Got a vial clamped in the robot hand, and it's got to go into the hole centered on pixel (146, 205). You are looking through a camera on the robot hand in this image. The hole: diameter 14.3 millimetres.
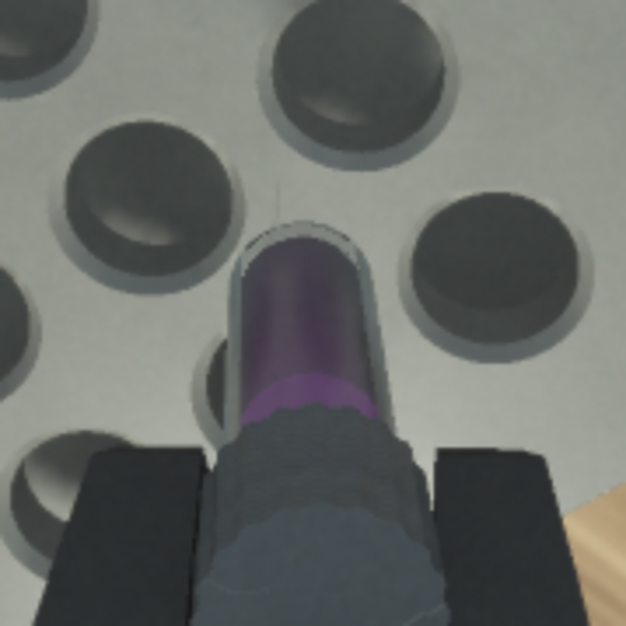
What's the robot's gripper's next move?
Swing the vial's rear end 4 degrees left and 5 degrees to the far side, pivoting on its tip. Shift the vial 13 mm left and 5 mm to the far side. Then push it straight in.
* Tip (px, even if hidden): (301, 284)
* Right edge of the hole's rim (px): (230, 223)
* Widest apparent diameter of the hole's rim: 171 px
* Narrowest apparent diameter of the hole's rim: 154 px
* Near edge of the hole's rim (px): (162, 128)
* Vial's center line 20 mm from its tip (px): (309, 416)
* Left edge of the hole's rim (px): (62, 188)
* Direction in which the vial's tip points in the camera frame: [-0.06, -0.20, 0.98]
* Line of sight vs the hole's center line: 27 degrees
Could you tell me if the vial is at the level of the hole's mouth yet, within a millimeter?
No
